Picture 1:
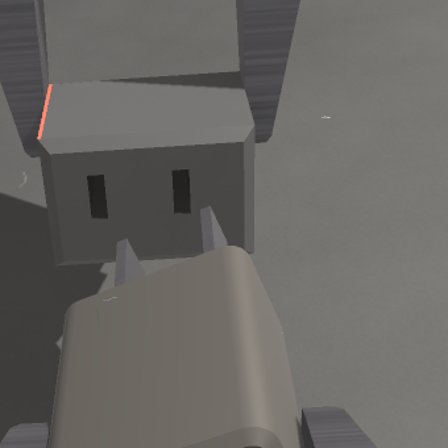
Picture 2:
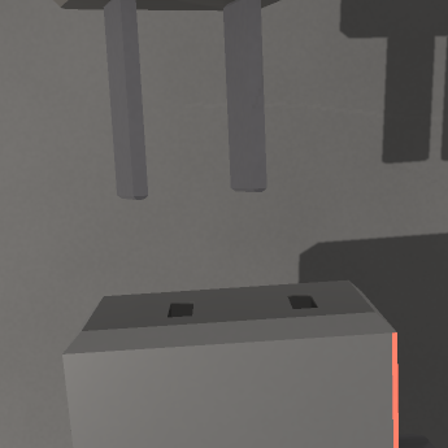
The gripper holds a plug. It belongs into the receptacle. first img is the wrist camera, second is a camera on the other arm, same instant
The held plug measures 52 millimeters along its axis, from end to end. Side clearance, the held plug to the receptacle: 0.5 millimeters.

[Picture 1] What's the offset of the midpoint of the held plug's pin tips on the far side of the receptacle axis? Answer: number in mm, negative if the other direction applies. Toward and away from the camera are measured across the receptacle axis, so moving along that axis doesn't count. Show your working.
Picture 1: tip at (171, 240), receptacle at (139, 194)
Picture 2: tip at (191, 195), receptacle at (241, 305)
Let g be the gap along the axis, d the offset away from picture 1's camera, and s the offset to the right in picture 1
s ≈ 4.4 mm
In picture 1 it looks 6.5 mm out along the axis: 0.44 g + 0.9 d - 0.03 s = 6.5
In picture 2 it looks 11.6 mm out along the axis: 0.98 g + 0.2 d = 11.6
Solving: g = 11.5 mm, d = 1.8 mm
Answer: 1.8
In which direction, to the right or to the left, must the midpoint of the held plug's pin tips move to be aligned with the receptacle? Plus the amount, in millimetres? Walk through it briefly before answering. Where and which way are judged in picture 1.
Tip at (171, 240), receptacle at (139, 194)
Gap along the axis ≈ 11.5 mm
Pushed straight in, it lands at (169, 203)
Its miss has a component of 29.4 px to the right
Scale that way ≈ 6.6 px/mm
Offset = 29.4 / 6.6 = 4.5 mm
Answer: Left, 4.5 mm
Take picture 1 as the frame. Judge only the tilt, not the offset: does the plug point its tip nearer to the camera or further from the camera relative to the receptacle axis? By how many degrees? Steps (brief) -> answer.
If it were straight, the plug would be seen about 29° from end-on
It's seen about 31° from end-on
Its tail end leans 31 - 29 = 2° further from the camera, so its tip points nearer to the camera
Answer: Nearer, 2°
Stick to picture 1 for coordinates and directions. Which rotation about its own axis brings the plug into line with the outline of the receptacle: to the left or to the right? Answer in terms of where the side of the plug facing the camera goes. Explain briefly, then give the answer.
Across its tip, its midline runs from (126, 257) to (218, 222)
Matched to the receptacle, that would run from (122, 243) to (222, 237)
So it's rolled about 21° to the left
Answer: Right
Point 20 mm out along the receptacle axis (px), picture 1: (140, 262)
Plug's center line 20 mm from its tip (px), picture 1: (174, 324)
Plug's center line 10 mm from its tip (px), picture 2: (186, 94)
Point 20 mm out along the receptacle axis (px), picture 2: (229, 106)
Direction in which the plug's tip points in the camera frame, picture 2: [0.05, 0.97, 0.24]
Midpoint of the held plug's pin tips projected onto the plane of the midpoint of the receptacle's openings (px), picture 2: (199, 304)
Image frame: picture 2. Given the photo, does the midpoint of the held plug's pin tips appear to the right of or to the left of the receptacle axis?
Left
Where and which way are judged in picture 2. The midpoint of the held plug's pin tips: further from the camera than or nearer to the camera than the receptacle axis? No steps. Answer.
Further
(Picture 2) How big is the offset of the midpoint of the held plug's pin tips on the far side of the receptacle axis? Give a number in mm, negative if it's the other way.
1.8
